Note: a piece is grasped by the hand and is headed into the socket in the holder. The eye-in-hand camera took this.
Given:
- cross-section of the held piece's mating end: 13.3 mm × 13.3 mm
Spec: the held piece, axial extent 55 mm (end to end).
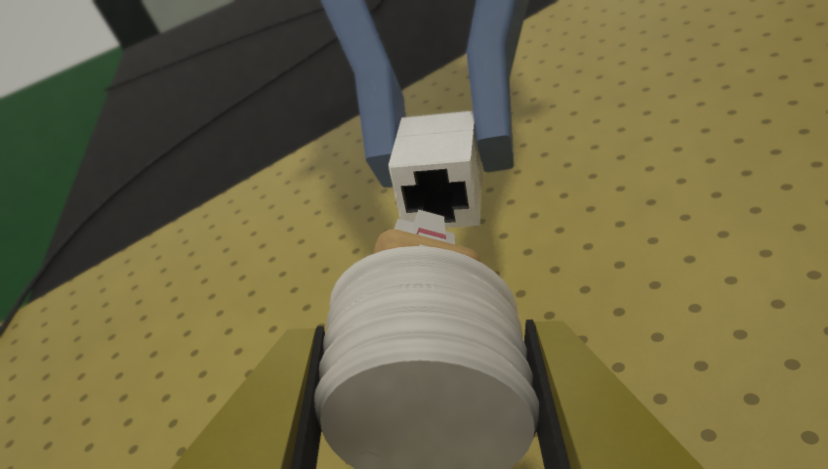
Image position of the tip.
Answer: [421, 235]
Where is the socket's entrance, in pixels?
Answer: [435, 197]
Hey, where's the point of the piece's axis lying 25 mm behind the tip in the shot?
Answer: [424, 305]
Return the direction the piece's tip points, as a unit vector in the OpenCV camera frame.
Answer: [-0.01, -0.54, 0.84]
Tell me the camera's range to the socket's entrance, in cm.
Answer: 15.0 cm
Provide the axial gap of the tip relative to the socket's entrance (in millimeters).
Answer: 10
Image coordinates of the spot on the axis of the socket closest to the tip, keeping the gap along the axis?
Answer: [430, 222]
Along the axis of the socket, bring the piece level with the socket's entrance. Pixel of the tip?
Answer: [426, 210]
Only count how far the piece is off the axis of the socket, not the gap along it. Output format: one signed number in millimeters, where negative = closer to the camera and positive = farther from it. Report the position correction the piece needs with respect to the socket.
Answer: -4
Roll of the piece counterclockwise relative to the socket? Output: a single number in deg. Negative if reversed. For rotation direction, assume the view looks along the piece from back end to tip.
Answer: -27
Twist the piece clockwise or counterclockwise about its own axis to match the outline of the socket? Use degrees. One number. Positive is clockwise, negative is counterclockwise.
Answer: -27
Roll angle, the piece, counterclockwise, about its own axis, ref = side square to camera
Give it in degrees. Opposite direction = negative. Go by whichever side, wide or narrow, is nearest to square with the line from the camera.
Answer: -20
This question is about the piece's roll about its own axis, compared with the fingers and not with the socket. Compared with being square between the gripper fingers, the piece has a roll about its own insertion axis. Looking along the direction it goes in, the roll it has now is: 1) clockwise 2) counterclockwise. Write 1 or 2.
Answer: 1
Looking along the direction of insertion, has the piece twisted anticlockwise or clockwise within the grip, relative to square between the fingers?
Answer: clockwise
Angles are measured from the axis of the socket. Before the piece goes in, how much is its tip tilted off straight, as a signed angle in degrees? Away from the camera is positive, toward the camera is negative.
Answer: +7°
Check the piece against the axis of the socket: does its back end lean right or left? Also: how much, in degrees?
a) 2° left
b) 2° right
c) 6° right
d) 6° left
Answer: c
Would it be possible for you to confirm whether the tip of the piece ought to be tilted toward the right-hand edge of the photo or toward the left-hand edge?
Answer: It ought to be tilted toward the right-hand edge.
